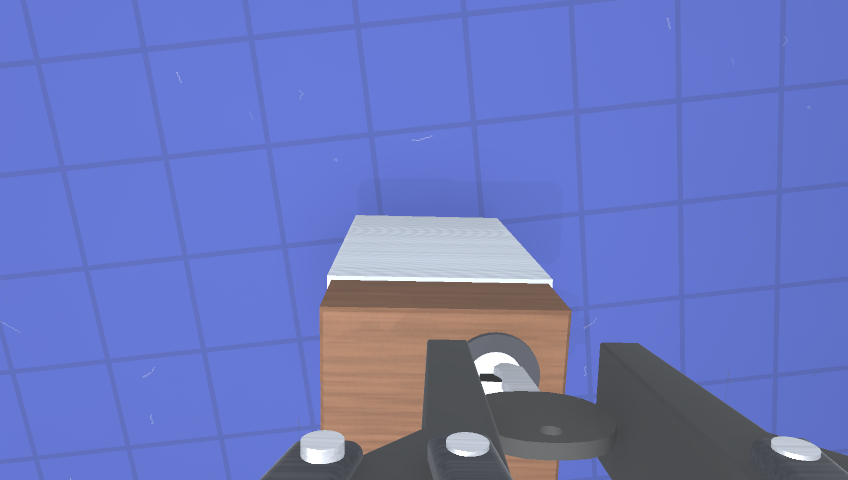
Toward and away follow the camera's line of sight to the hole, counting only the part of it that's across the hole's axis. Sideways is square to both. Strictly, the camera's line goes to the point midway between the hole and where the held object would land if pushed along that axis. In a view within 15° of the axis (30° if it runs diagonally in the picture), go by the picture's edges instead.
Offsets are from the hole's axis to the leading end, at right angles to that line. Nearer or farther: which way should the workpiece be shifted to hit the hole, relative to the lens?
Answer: Farther
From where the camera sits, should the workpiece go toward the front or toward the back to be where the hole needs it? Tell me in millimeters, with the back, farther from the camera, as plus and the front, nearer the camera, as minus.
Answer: +3.4 mm
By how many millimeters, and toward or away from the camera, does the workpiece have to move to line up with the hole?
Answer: 3.4 mm away from the camera.
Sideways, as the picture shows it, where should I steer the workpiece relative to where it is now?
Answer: Further left
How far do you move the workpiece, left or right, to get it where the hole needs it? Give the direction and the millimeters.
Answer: 3.1 mm left
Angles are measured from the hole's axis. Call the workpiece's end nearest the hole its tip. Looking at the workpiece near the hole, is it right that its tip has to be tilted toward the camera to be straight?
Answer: Yes
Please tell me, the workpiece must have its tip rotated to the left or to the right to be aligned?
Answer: To the right.
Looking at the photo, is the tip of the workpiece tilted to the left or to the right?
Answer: To the left.
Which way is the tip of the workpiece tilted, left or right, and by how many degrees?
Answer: Left, 3.4 degrees
